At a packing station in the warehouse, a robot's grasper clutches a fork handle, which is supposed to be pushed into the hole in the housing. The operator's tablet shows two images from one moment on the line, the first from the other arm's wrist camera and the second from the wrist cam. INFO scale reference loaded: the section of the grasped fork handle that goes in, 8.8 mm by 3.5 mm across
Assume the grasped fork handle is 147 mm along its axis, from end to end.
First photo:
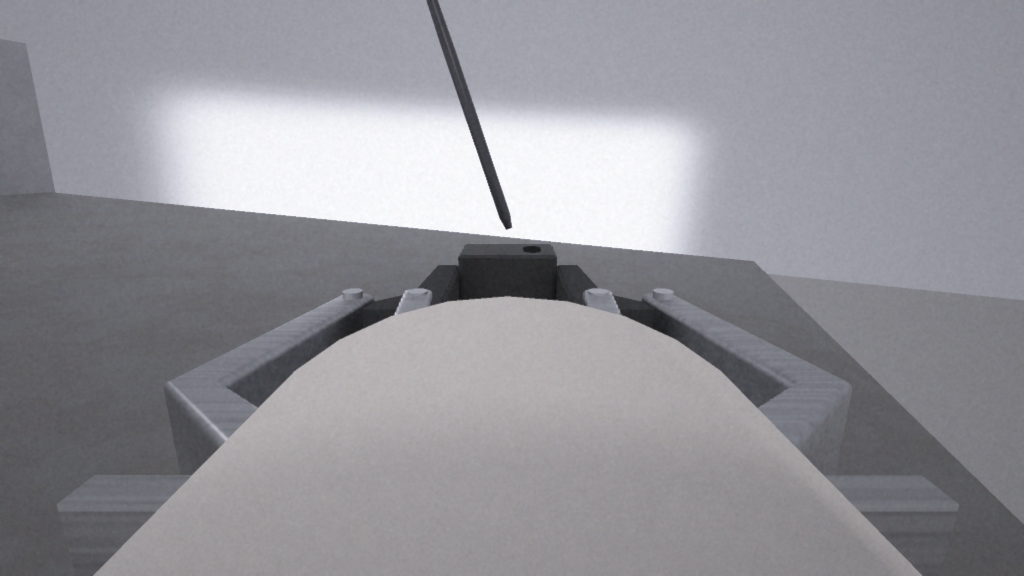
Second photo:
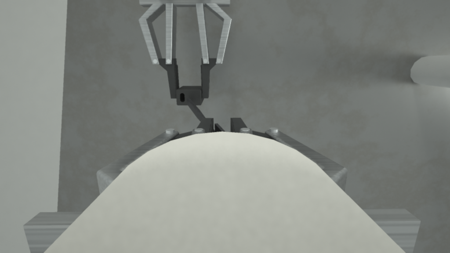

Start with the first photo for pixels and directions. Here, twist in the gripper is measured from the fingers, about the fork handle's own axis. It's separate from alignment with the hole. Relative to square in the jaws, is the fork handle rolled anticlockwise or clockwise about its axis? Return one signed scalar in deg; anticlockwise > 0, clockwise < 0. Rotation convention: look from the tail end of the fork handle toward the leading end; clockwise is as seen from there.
-1
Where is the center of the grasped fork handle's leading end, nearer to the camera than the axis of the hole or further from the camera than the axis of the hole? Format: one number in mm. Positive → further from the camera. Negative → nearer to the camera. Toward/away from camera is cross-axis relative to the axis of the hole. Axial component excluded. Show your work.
The first photo: leading end at (509, 228), hole at (532, 249)
The second photo: leading end at (187, 100), hole at (182, 97)
Let g be the gap along the axis, d the offset away from the first photo's camera, and s the offset to the right in the first photo
s ≈ -7.1 mm
In the first photo it looks 6.4 mm out along the axis: 0.98 g + 0.2 d = 6.4
In the second photo it looks 6.5 mm across the axis (down is positive): 0.74 d - 0.67 s = 6.5
Solving: g = 6.0 mm, d = 2.4 mm
Answer: 2.4
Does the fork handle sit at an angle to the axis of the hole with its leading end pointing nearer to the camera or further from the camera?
nearer
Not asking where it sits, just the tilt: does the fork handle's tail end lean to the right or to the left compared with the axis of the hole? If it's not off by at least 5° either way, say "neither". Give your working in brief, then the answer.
Leading end at (509, 228)
50 mm back along its center line: (454, 65)
If it were straight, that would be at (509, 53)
The difference has a component of 55.9 px to the left
At about 3.47 px/mm, that's 55.9 / 3.47 = 16.1 mm
Its tail end leans asin(16.1 / 50) = 19° that way, so its leading end points to the right
Answer: left
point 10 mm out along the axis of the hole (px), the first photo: (532, 217)
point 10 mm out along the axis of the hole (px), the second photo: (180, 99)
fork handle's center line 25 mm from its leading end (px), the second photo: (192, 106)
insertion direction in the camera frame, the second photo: [-0.01, -0.28, 0.96]
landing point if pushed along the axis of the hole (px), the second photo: (188, 99)
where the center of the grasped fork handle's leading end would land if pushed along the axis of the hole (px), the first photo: (509, 247)
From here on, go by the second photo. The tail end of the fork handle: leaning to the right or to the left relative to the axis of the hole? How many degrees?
right, 19°
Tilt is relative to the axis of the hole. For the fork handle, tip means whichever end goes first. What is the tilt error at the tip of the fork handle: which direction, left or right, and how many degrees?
Left, 19°
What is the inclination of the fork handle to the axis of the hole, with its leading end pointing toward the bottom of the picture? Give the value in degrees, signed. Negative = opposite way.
-4
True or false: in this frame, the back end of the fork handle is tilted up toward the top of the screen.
False
